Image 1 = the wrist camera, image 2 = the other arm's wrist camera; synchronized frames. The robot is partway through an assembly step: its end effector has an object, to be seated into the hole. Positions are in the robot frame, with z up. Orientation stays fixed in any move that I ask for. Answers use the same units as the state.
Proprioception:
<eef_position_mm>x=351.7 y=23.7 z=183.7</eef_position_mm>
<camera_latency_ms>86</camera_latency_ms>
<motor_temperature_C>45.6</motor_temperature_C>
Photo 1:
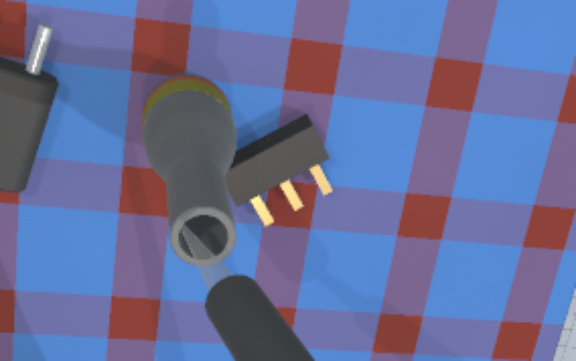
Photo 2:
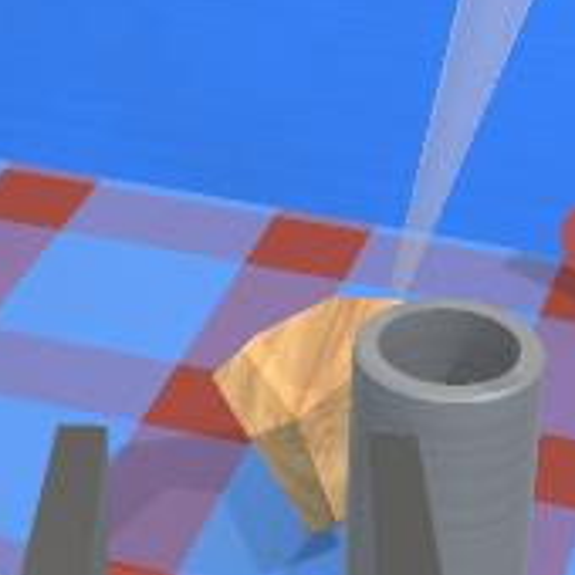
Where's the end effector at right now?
x=351.7 y=23.7 z=183.7
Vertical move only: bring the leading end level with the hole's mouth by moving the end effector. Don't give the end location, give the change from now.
x=0.0 y=0.0 z=-2.6
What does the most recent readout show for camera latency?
86 ms
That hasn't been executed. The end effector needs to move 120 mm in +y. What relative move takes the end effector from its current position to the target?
x=0.0 y=120.0 z=0.0
